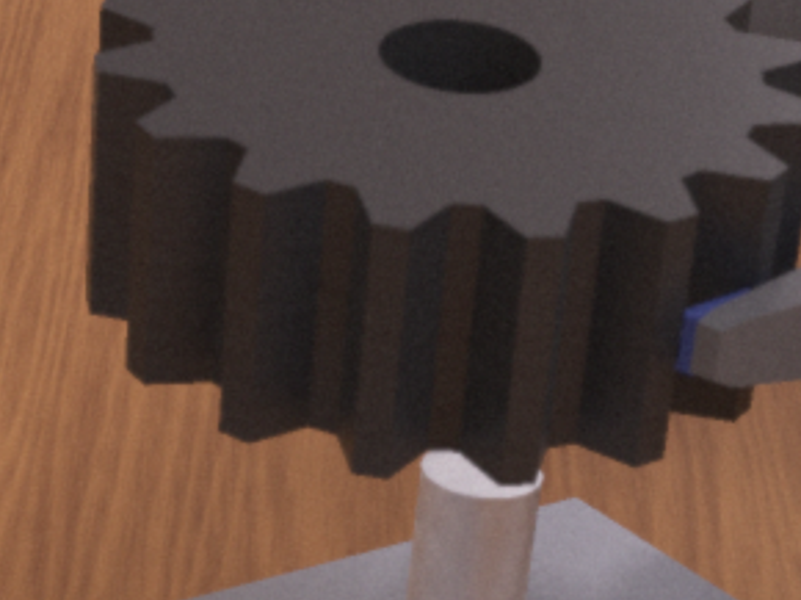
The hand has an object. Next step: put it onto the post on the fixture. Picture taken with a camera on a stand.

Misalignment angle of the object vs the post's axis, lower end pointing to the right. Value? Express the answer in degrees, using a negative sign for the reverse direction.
+1
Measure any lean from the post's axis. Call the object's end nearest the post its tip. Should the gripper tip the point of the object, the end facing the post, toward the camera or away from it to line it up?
Toward the camera
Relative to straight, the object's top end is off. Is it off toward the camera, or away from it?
toward
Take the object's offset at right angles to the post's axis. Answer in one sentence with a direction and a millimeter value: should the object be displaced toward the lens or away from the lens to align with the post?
It should be displaced 7 mm away from the lens.
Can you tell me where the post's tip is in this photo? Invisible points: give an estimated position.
(482, 470)
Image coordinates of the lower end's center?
(437, 293)
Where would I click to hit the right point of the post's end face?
(542, 477)
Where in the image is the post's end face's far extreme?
(484, 444)
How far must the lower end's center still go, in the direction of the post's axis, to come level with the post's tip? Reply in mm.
18 mm
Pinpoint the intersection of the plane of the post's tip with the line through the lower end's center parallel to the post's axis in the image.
(412, 499)
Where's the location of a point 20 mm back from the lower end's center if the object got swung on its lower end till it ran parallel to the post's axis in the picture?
(465, 51)
